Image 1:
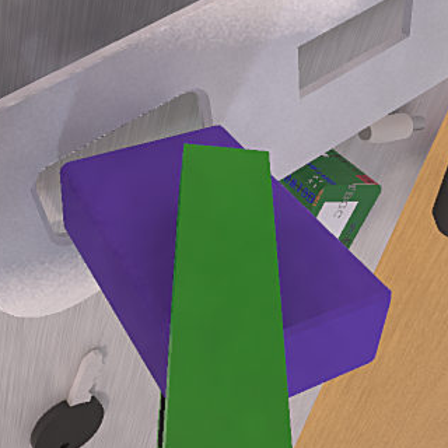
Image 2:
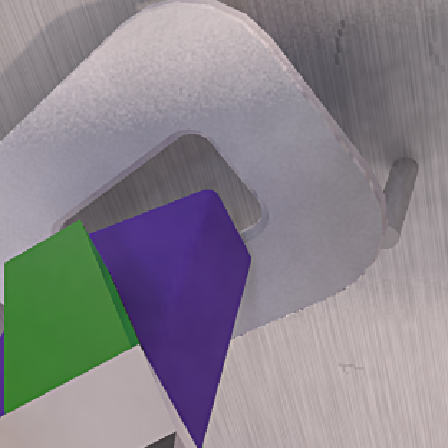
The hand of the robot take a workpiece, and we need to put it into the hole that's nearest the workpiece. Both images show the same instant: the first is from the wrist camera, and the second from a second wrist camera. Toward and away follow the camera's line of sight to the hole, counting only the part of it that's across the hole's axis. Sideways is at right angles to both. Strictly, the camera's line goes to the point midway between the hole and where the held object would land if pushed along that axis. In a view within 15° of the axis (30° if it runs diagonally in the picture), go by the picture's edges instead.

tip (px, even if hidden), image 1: [143, 174]
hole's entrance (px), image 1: [130, 168]
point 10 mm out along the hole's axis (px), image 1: [153, 192]
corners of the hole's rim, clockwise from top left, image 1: [33, 179], [201, 88], [212, 158], [60, 246]
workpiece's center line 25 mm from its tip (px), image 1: [197, 243]
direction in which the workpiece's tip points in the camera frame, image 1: [-0.46, -0.53, 0.72]
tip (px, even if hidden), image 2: [146, 254]
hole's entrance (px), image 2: [149, 228]
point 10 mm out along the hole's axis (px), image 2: [131, 255]
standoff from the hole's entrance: 6.2 mm
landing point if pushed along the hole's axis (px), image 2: [156, 237]
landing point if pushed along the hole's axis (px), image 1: [129, 159]
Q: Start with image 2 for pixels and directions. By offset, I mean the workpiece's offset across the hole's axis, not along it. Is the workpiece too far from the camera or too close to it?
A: Too far from the camera, by 1.1 mm.
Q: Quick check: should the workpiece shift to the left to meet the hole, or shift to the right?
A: It should shift to the left.
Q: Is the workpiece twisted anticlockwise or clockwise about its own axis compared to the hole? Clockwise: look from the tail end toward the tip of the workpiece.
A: clockwise
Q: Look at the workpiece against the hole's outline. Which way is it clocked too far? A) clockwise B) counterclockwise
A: A
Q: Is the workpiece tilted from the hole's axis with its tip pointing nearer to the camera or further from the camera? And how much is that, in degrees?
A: 3° further
